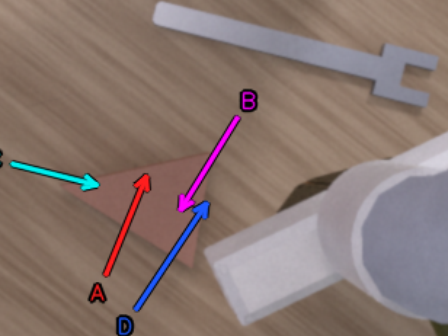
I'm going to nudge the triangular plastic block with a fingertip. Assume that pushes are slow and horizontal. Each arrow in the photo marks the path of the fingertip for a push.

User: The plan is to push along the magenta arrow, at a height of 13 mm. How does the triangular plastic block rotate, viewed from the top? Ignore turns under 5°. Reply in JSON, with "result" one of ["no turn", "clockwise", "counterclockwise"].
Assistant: {"result": "clockwise"}
